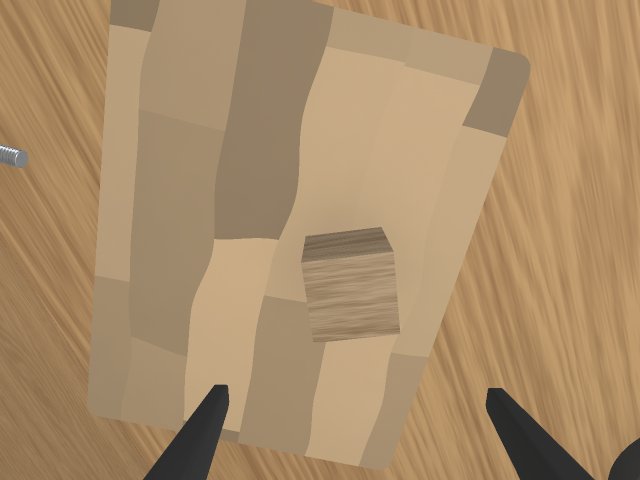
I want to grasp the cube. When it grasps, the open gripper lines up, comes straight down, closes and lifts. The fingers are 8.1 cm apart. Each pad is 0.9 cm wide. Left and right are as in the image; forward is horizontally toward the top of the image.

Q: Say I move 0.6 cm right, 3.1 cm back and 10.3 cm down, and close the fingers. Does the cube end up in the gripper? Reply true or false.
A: false

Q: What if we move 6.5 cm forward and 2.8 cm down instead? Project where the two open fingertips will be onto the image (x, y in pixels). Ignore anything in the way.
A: (235, 175) and (479, 176)

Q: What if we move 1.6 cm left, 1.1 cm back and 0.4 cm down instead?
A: (184, 414) and (428, 417)
